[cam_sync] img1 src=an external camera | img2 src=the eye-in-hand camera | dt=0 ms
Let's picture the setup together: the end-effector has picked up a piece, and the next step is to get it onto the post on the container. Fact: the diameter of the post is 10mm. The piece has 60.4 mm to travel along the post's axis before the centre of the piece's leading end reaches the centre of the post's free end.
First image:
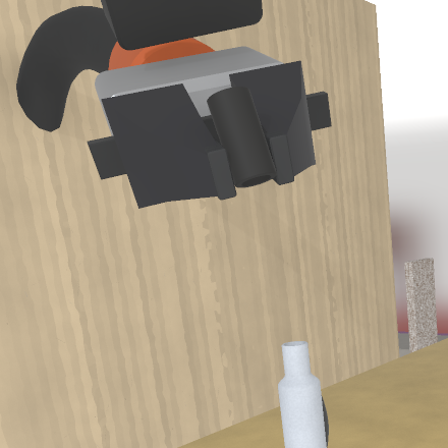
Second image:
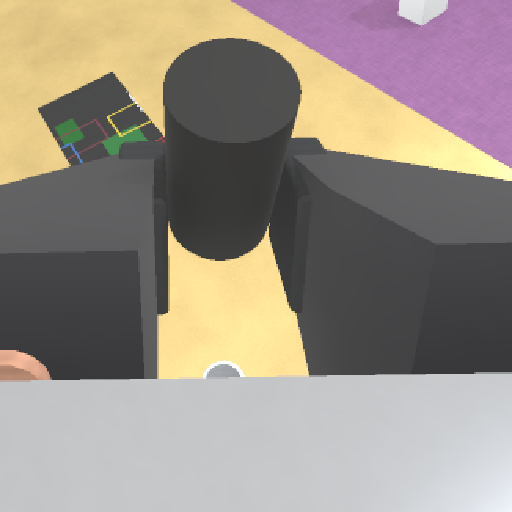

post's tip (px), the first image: [294, 343]
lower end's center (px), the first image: [256, 180]
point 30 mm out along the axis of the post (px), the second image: [201, 317]
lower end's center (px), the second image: [217, 215]
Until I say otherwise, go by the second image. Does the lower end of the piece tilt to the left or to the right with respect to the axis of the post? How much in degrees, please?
9° left
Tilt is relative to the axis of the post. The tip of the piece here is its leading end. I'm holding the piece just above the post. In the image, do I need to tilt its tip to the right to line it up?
Yes
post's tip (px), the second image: [223, 381]
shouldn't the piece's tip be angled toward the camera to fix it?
yes
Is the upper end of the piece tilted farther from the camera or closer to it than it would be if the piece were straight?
closer
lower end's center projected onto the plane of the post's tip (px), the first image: [275, 346]
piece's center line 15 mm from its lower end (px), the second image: [223, 160]
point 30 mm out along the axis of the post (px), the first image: [286, 264]
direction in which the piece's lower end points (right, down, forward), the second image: [0.03, 0.55, 0.84]
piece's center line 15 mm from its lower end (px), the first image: [242, 138]
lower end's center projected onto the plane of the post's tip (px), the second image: [256, 376]
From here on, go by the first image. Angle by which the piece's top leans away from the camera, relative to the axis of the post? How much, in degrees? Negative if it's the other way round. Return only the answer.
7
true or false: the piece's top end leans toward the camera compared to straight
false
